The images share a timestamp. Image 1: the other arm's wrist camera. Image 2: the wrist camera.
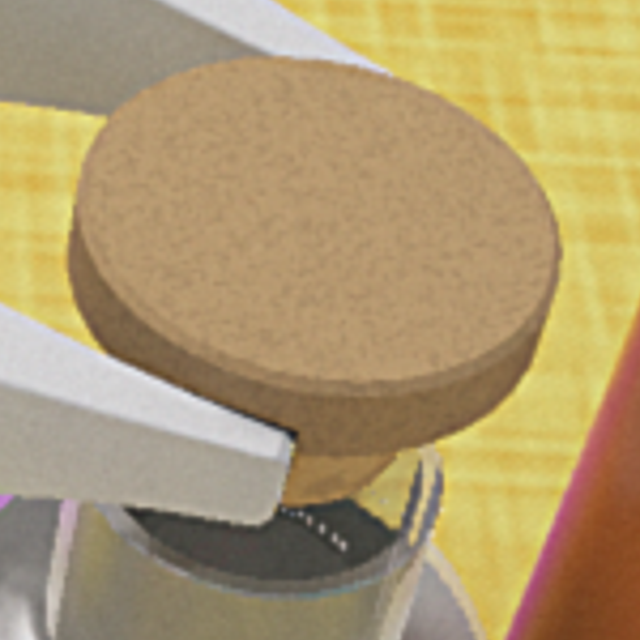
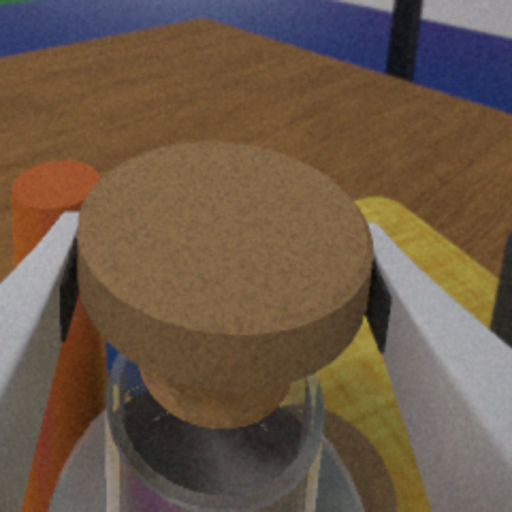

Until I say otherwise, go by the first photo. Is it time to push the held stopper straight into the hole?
Yes. It's lined up and straight, so slide it straight in.
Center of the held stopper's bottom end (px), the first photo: (272, 403)
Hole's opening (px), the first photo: (259, 454)
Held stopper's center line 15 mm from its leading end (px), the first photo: (297, 301)
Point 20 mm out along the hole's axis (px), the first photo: (291, 320)
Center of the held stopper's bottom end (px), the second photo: (215, 349)
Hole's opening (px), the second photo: (214, 385)
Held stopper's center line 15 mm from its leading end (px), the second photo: (219, 275)
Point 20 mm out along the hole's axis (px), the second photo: (219, 289)
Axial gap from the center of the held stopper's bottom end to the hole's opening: 8 mm
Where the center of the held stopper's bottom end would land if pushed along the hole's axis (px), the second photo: (214, 385)
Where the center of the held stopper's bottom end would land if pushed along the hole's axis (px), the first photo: (260, 454)
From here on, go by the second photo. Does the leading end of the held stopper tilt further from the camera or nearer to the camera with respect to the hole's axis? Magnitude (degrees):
0 degrees
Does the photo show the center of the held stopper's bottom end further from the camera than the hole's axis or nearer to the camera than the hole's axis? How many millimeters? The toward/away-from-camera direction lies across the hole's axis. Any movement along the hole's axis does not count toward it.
0 mm
